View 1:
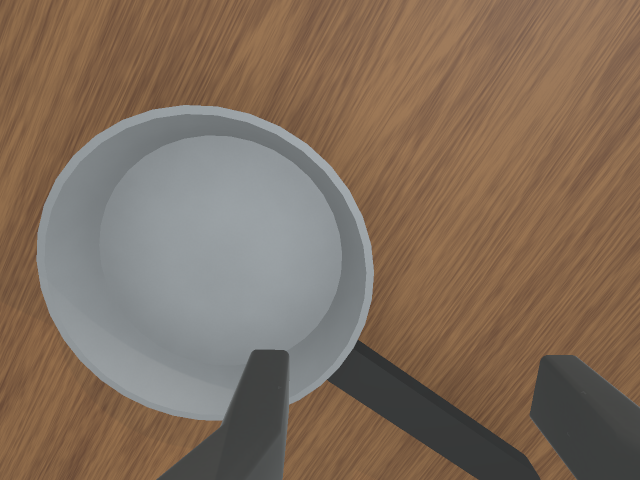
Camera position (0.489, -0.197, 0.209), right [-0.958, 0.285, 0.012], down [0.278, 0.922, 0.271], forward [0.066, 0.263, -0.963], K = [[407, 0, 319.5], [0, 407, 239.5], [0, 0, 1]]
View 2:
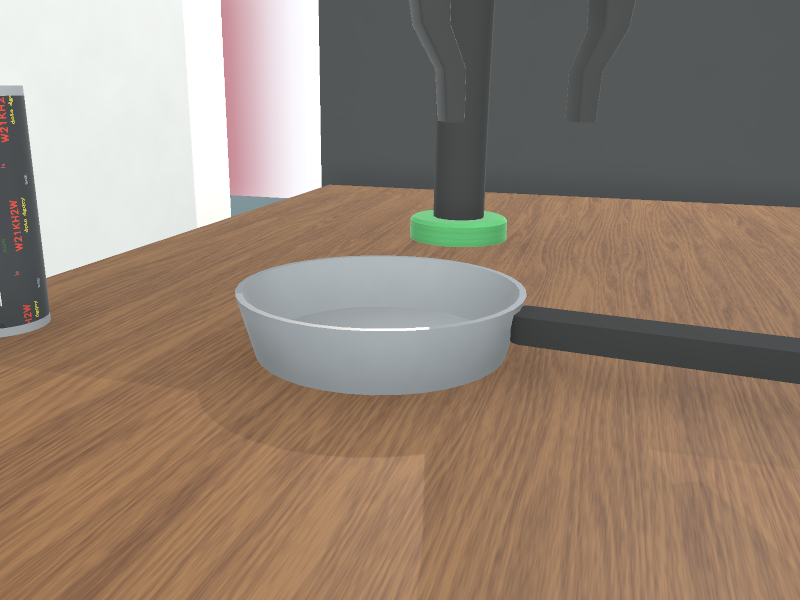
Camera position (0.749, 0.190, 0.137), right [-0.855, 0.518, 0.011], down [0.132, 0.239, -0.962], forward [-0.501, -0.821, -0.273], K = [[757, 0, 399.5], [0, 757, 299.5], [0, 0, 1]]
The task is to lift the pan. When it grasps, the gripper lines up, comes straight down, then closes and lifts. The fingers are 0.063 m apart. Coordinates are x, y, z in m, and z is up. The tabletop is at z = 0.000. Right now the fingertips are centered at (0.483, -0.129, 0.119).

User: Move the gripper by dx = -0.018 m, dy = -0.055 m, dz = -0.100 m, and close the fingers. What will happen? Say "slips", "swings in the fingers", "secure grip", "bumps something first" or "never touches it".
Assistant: bumps something first

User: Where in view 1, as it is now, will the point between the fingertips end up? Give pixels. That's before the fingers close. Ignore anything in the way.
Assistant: (371, 139)

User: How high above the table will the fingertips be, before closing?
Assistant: 0.019 m

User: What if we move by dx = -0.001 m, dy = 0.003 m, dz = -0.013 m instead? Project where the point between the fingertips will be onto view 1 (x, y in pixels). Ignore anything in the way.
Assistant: (408, 365)

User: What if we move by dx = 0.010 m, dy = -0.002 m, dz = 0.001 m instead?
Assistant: (374, 393)

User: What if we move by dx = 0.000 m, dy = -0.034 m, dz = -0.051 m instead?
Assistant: (357, 217)

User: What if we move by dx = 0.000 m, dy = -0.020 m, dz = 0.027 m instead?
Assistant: (422, 387)

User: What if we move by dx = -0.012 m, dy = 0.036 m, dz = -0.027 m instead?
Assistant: (453, 414)

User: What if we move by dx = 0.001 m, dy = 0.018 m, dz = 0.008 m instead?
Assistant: (431, 466)

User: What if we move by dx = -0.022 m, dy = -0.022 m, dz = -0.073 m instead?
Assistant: (411, 217)
